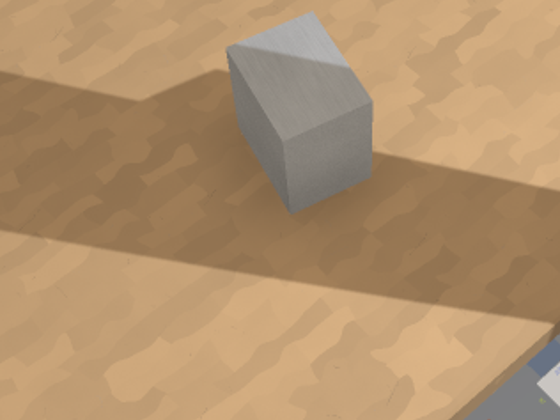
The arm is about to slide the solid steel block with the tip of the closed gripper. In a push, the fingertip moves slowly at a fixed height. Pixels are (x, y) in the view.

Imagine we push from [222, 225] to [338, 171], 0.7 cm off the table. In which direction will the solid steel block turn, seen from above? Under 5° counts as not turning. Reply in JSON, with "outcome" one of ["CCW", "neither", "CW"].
{"outcome": "CCW"}
